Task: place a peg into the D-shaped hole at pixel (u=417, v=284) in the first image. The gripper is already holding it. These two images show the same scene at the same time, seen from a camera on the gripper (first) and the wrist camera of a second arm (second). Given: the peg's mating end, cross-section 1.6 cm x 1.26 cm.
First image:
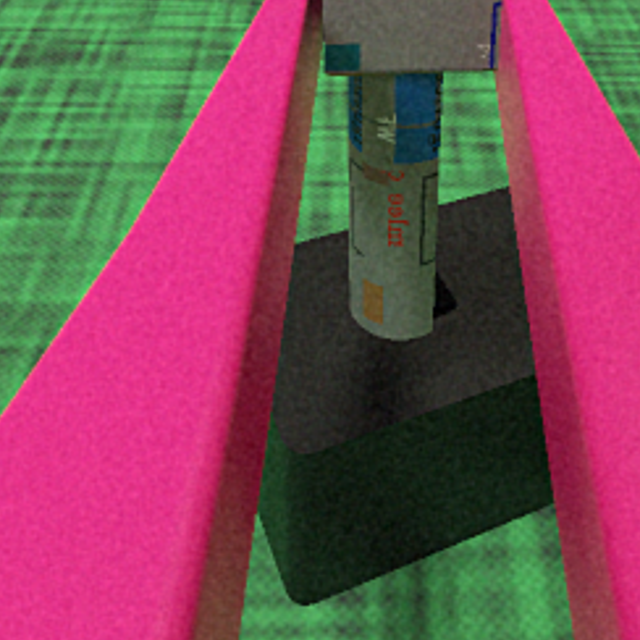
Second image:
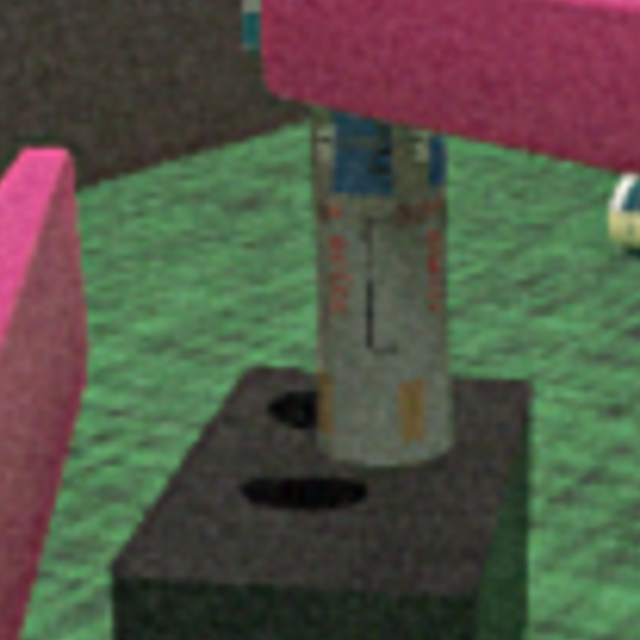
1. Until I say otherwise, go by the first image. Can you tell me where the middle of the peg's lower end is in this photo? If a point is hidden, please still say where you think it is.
[399, 306]
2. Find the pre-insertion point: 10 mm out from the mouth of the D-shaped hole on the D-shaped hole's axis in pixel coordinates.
[420, 241]
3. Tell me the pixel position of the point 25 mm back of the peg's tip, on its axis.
[401, 181]
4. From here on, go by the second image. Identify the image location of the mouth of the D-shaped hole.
[306, 488]
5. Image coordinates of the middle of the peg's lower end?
[386, 449]
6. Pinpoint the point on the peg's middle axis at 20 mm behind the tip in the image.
[382, 293]
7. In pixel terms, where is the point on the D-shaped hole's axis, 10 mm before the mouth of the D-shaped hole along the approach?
[305, 415]
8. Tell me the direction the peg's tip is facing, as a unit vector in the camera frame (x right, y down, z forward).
[0.02, 0.96, 0.29]
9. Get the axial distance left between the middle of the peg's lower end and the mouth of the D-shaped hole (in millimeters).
9
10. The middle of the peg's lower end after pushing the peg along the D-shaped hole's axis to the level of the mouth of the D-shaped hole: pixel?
[385, 518]
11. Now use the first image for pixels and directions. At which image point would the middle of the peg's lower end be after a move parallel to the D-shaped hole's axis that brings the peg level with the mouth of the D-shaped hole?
[397, 346]
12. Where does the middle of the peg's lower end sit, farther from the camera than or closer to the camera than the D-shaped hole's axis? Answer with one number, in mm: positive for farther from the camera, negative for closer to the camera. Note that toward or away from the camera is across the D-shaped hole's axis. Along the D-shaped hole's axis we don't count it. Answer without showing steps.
-15
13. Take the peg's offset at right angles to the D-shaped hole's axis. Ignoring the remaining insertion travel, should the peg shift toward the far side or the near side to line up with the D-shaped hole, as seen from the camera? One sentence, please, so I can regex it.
It should shift toward the far side.
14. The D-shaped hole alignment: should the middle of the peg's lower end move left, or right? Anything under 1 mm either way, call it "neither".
right
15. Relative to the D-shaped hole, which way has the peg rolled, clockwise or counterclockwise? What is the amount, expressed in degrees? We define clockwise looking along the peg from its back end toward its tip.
20 degrees clockwise
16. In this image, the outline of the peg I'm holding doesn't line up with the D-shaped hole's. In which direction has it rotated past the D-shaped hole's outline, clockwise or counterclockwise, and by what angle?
Clockwise, 20°.
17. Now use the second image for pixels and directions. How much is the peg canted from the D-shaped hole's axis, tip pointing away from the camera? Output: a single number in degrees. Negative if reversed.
1
